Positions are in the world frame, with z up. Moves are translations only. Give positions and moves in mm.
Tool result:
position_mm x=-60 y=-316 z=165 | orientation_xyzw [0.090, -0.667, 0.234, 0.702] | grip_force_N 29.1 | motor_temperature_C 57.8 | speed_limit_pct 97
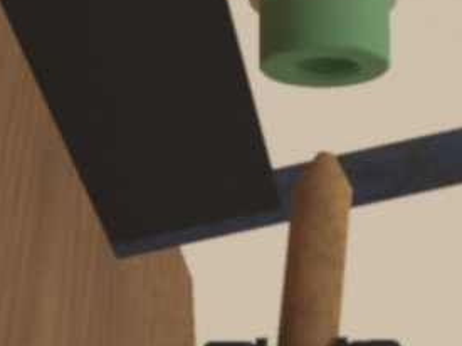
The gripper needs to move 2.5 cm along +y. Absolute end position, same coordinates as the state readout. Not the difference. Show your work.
Now at x=-60 y=-316 z=165
Move by x=0 y=25 z=0
x: -60 + 0 = -60
y: -316 + 25 = -291
z: 165 + 0 = 165
Answer: x=-60 y=-291 z=165
